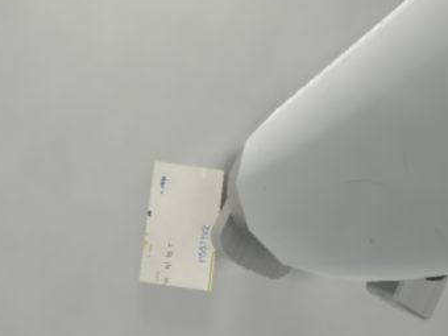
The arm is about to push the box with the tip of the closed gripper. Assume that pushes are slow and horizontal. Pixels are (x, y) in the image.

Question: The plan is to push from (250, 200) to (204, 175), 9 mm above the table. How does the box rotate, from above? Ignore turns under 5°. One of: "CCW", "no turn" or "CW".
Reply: CCW
